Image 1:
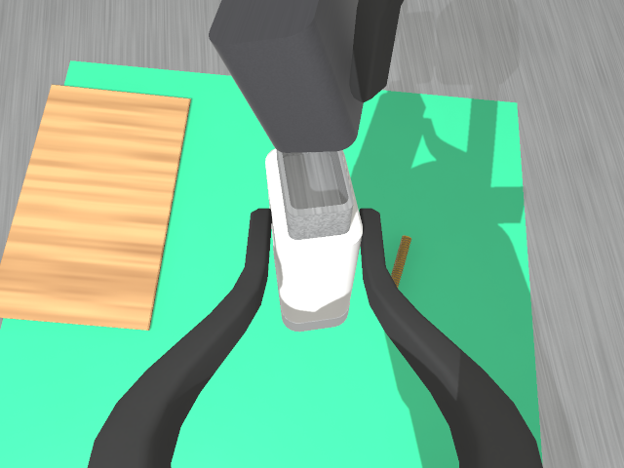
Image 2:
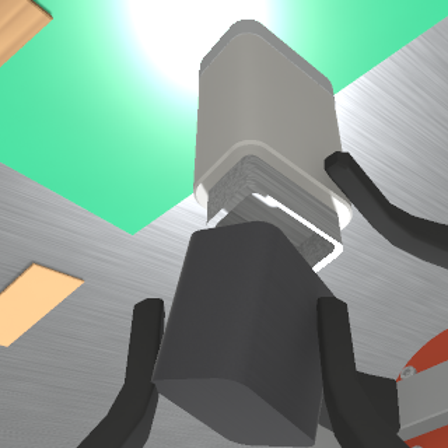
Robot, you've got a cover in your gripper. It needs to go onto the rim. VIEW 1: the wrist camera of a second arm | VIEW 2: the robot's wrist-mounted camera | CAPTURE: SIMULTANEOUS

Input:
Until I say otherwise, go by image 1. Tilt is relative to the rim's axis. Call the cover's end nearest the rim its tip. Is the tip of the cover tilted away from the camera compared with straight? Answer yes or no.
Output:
yes

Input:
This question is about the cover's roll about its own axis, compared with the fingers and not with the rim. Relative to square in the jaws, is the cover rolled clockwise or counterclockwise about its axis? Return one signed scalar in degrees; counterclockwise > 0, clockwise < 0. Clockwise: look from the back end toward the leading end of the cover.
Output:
+30.3

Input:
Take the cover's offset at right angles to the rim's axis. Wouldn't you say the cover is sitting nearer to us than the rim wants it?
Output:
No

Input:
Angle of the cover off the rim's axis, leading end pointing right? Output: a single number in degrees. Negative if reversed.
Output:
+18.4

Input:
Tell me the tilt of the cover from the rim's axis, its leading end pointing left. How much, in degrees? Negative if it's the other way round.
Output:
-18.4

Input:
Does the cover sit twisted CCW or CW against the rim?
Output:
It sits twisted 20.7° CW.
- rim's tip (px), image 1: (312, 165)
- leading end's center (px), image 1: (324, 95)
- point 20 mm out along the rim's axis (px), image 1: (314, 98)
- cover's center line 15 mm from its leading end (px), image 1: (301, 38)
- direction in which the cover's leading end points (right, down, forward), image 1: [0.30, 0.48, 0.82]
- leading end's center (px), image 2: (267, 270)
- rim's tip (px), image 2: (275, 238)
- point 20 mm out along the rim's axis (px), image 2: (280, 313)
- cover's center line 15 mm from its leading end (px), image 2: (251, 345)
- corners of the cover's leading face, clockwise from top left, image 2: (182, 231), (271, 216), (344, 306), (263, 313)
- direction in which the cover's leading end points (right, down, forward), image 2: [0.20, -0.88, 0.43]
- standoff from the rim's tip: 15.2 mm
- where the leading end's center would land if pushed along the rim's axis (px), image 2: (264, 214)
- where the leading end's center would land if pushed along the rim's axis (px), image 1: (322, 145)

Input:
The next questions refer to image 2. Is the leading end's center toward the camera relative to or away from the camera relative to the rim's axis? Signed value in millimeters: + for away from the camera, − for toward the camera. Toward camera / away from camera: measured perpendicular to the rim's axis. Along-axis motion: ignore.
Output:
-6.3

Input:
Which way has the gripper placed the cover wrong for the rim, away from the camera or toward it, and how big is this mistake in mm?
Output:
Toward the camera, 6.3 mm.
